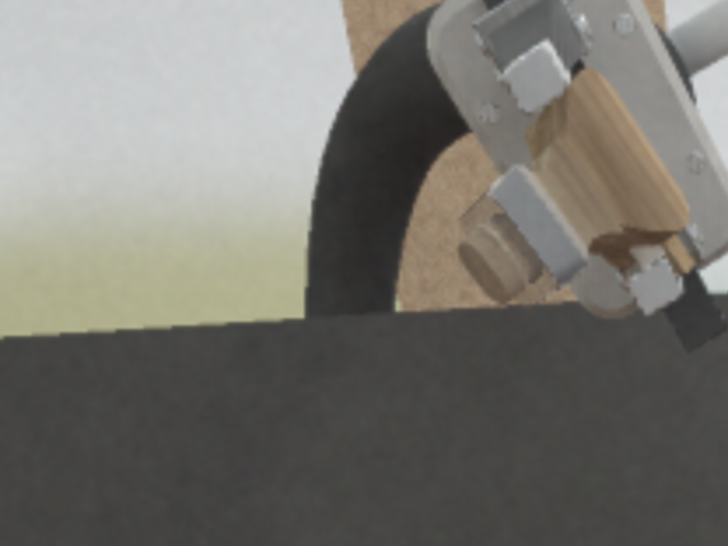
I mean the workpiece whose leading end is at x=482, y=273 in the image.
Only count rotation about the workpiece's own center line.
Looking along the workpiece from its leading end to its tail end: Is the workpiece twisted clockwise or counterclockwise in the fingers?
counterclockwise
